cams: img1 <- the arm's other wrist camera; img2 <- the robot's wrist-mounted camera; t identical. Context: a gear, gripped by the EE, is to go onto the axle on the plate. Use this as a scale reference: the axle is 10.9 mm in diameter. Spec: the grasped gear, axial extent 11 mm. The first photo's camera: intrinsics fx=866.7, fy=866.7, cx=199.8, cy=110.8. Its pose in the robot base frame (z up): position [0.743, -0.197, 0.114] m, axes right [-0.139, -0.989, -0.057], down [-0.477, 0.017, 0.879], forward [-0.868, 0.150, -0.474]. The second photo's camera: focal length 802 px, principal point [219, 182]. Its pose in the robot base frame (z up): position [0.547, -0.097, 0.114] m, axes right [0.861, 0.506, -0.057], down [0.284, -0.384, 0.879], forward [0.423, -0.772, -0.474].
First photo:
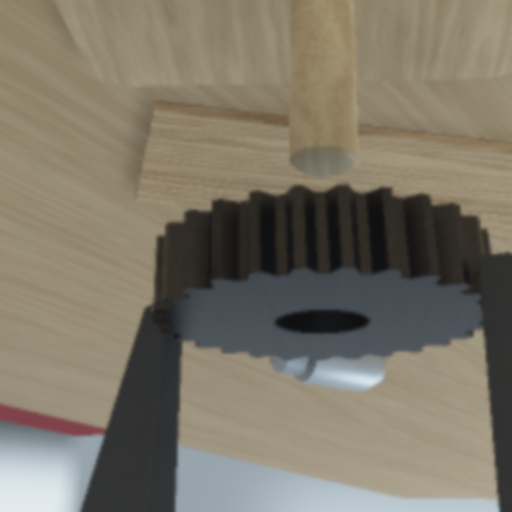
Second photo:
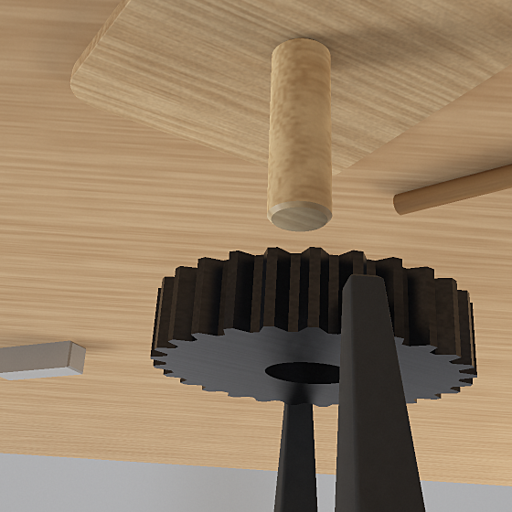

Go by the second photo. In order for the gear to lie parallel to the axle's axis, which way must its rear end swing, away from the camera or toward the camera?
Toward

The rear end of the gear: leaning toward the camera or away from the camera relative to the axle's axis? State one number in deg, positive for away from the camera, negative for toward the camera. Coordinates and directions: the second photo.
+2
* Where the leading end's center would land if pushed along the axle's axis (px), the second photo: [311, 220]
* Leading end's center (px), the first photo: [318, 250]
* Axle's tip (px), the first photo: [323, 164]
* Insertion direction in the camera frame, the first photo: [0.06, -0.88, 0.47]
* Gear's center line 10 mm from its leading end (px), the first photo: [321, 316]
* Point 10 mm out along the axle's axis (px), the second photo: [298, 275]
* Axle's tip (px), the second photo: [299, 219]
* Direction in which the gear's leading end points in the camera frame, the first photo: [0.02, -0.88, 0.48]
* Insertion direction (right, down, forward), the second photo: [0.06, -0.88, 0.47]

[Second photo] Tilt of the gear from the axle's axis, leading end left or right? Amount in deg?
Right, 1°
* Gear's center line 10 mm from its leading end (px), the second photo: [309, 368]
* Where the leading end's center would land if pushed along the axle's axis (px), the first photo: [317, 159]
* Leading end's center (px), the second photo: [311, 305]
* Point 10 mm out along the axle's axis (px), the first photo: [324, 224]
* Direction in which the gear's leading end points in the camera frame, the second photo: [0.08, -0.89, 0.44]
